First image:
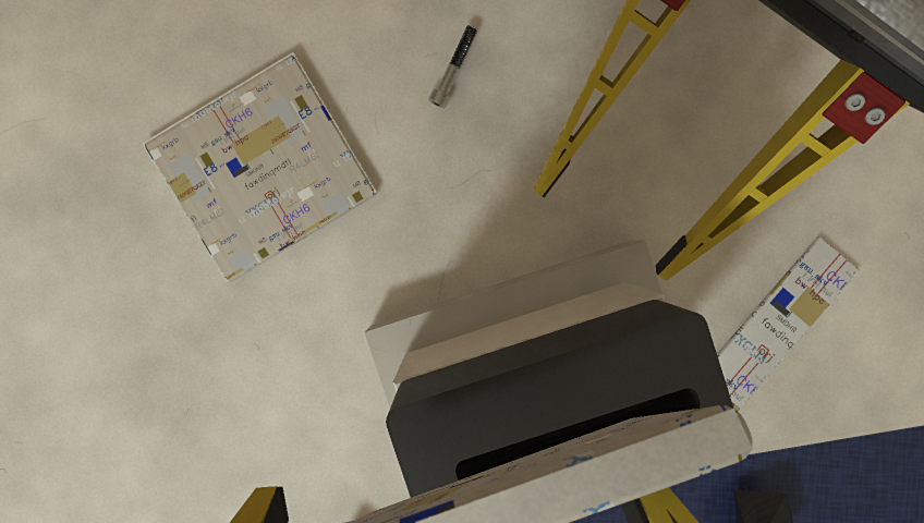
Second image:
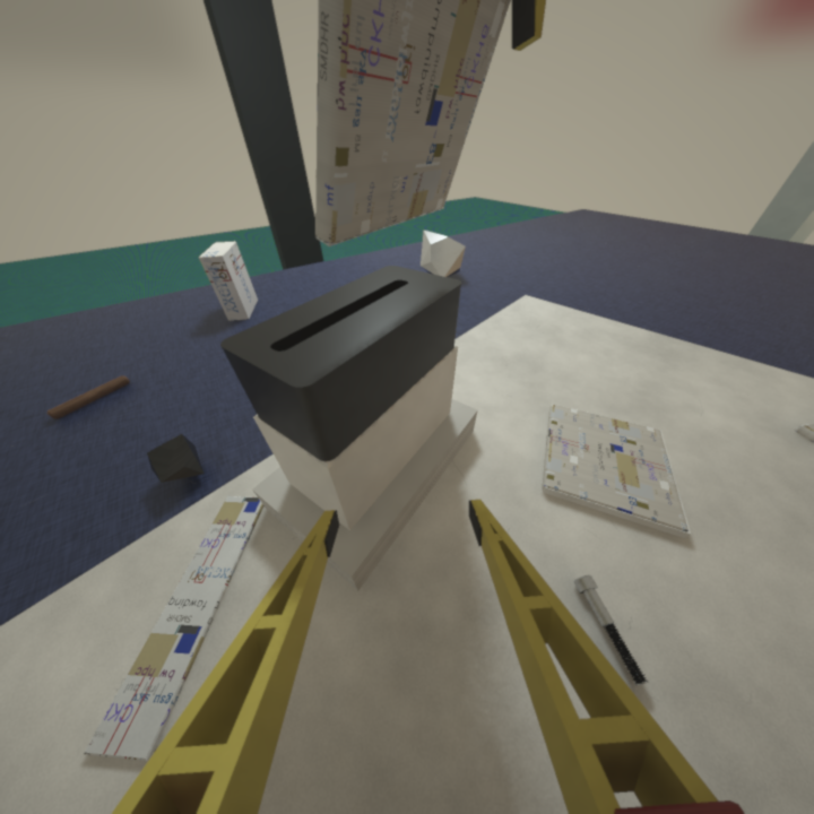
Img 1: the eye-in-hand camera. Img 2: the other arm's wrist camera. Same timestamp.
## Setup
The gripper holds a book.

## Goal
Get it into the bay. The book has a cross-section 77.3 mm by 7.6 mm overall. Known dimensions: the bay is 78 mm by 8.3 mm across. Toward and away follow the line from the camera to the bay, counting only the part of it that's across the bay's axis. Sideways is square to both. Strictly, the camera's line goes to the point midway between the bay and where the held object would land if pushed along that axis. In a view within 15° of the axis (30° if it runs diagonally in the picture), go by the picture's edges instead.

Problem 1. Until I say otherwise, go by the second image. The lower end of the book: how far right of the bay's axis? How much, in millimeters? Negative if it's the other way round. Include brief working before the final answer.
Leading end at [391, 220], bay at [351, 308]
Gap along the axis ≈ 29.0 mm
Pushed straight in, it lands at [394, 293]
Its miss has a component of 44.9 px right
Scale that way ≈ 2.25 px/mm
Offset = 44.9 / 2.25 = 20.0 mm
So: 20.0
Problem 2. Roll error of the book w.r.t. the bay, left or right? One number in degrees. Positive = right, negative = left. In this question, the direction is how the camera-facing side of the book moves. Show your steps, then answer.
Across its leading end, its midline runs from [385, 217] to [397, 223]
Matched to the bay, that would run from [386, 217] to [396, 223]
So it's rolled about 2° right
So: 2
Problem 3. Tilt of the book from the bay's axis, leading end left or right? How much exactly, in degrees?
left, 15°
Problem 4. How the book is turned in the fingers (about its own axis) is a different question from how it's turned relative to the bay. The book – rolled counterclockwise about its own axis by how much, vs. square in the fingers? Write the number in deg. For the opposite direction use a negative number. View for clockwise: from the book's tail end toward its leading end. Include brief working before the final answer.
Across its leading end, its midline runs from [385, 217] to [397, 223]
Square in the fingers, that would run from [387, 216] to [395, 224]
So it's rolled about 15° counterclockwise
So: 15
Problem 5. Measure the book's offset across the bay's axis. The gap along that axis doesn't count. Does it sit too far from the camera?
Yes.
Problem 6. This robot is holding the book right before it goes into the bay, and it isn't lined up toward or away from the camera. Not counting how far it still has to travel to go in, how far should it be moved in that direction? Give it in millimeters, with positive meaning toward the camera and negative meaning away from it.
+13.0 mm
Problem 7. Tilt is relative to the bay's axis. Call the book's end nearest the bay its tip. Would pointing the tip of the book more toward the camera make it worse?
No
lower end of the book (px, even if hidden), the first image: [506, 479]
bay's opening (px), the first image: [577, 437]
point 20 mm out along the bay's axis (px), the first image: [591, 460]
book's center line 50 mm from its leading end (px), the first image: [493, 498]
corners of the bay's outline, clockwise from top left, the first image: [454, 463], [693, 385], [701, 411], [462, 488]
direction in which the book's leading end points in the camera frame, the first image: [0.12, 0.26, 0.96]
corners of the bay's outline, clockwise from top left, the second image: [267, 345], [397, 279], [410, 282], [282, 352]
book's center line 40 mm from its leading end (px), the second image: [421, 70]
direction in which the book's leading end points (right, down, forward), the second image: [-0.26, 0.57, 0.78]
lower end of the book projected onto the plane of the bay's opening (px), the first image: [499, 442]
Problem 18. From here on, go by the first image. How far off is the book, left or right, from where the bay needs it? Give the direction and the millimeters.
22.8 mm left
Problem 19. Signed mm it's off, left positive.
22.8 mm
